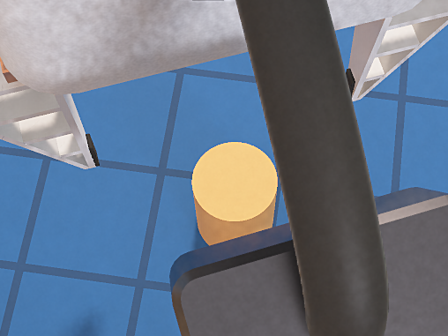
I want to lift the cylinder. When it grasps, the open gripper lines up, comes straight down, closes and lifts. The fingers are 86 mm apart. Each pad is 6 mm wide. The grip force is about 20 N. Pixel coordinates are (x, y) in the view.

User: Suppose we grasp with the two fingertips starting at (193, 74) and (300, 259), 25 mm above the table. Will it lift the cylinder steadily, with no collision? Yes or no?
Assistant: No
